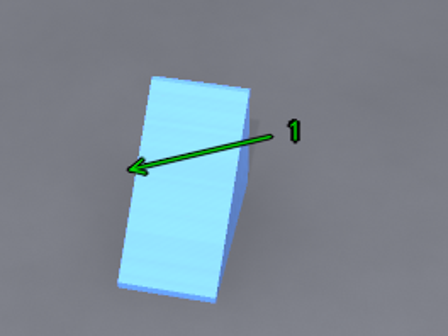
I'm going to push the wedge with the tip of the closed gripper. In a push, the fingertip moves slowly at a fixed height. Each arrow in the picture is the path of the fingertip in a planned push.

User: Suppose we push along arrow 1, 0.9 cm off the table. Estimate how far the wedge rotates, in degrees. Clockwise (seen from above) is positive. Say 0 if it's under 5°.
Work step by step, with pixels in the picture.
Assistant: The push goes from (270, 136) to (130, 169).
In the picture, it goes mostly left.
The center of mass is at (189, 184). Projected to the push's height, it's at (190, 199).
The push's line passes above the center of mass.
Pushing left, above the center of mass, turns it counterclockwise.
Answer: -49
